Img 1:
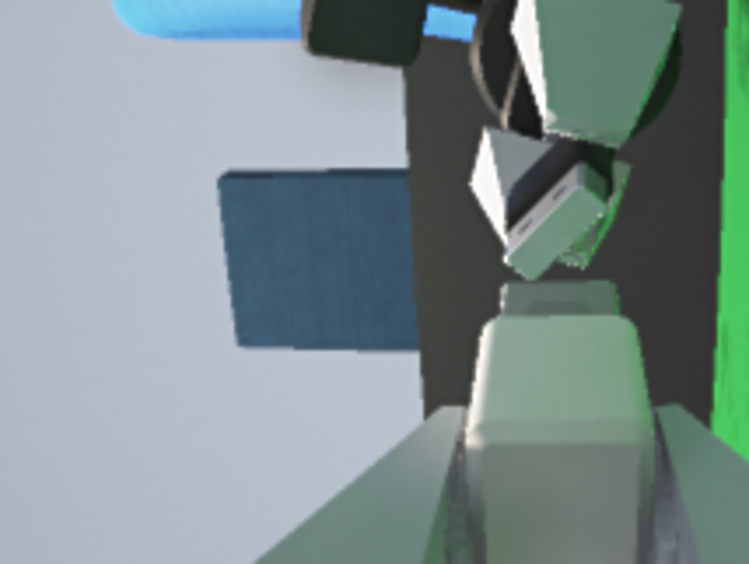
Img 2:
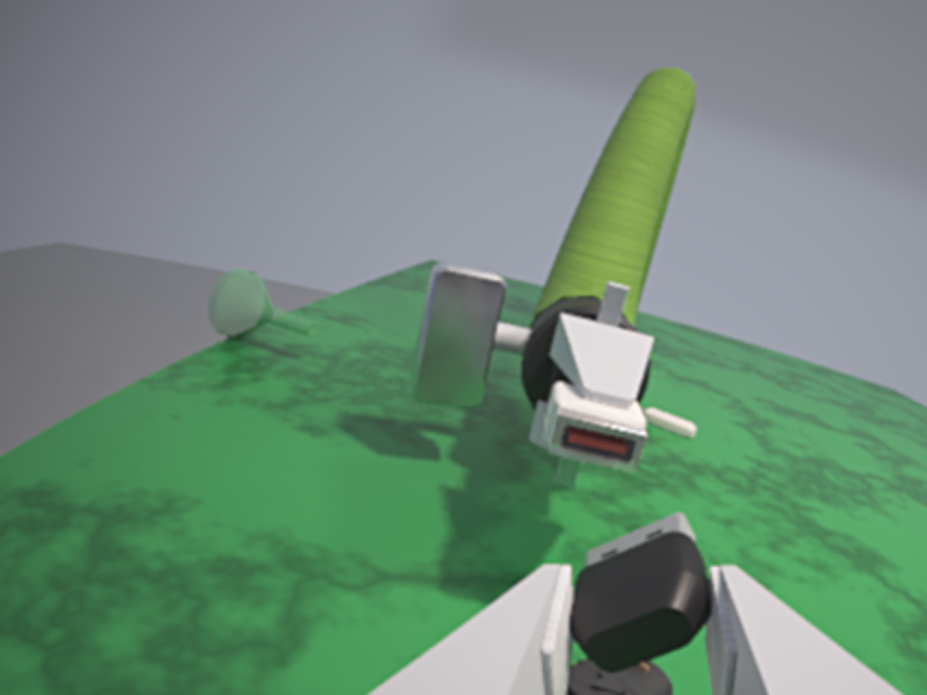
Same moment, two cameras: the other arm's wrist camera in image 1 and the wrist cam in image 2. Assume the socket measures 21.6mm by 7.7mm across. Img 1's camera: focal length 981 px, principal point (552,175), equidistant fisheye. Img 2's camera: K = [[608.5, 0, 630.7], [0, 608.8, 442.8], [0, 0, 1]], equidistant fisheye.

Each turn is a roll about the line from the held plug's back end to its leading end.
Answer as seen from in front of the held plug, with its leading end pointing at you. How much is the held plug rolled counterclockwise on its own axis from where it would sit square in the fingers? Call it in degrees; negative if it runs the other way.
-26.6

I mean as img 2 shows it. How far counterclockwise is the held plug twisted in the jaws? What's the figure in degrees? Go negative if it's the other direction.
26.6

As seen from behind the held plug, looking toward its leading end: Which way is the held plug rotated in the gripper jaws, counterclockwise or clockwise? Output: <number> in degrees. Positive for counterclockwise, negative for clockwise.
26.6

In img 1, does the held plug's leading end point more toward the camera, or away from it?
Toward

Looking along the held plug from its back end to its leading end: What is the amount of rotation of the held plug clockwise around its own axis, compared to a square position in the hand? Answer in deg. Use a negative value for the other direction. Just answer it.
-26.6
